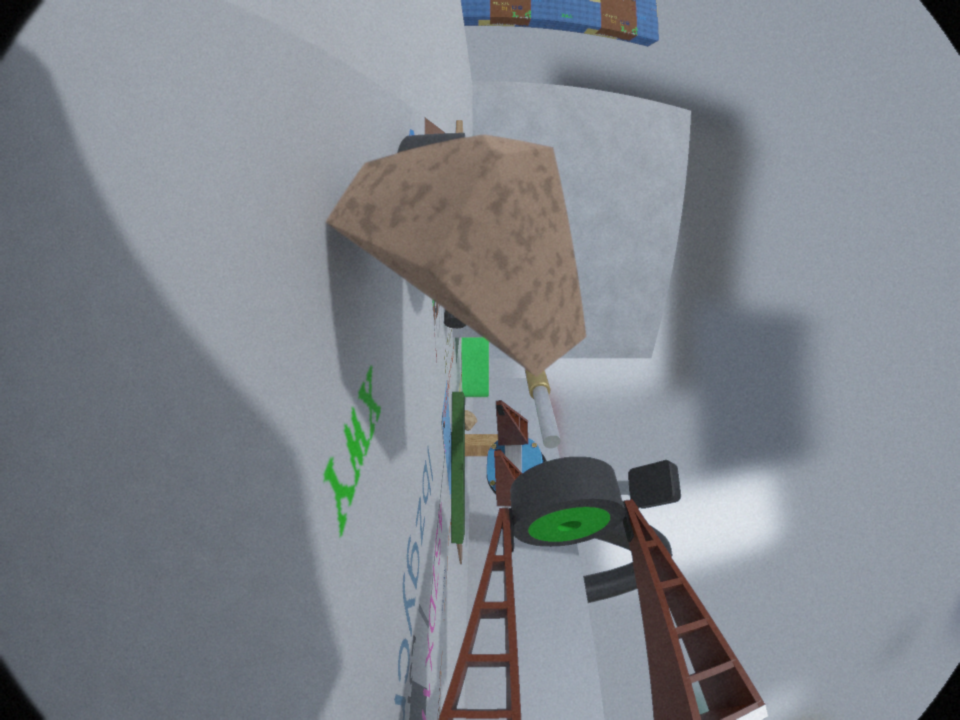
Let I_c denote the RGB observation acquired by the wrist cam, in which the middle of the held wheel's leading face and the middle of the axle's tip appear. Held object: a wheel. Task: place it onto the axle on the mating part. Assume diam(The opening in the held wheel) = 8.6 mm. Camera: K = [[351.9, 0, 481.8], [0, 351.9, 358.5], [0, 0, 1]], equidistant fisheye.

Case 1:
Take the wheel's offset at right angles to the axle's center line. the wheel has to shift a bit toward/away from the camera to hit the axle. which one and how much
away, 3.7 mm

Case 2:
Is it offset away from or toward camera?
Toward

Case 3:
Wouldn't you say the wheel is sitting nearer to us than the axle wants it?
Yes

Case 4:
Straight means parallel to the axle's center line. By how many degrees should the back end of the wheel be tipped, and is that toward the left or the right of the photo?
2°, toward the right.

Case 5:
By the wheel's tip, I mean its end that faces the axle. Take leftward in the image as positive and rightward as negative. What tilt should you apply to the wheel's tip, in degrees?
2°

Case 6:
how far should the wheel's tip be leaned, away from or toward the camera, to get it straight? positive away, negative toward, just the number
+9°

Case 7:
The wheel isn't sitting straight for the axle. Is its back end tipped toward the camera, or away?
Away

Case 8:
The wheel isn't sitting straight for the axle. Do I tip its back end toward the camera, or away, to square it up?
Toward
